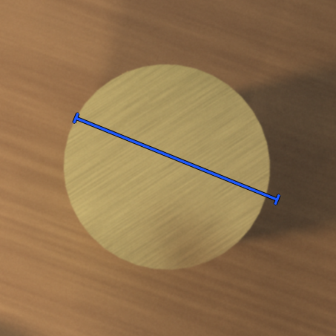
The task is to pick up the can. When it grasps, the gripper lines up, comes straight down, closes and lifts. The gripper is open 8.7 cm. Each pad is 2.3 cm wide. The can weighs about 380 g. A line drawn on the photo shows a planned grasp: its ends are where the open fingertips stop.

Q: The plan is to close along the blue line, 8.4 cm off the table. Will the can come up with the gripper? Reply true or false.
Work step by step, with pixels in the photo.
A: Open fingertips: [75, 118] and [277, 199]
Way in: clear.
The fingers overlap it by 2.6 cm from their tips.
Width at the pads: 7.3 cm
Once gripped, the pads press on it head-on.
Weight: about 380 g
Center of mass: [156, 177], 0.7 cm horizontally from the middle of where it's gripped
The pads can hold that.
Answer: true
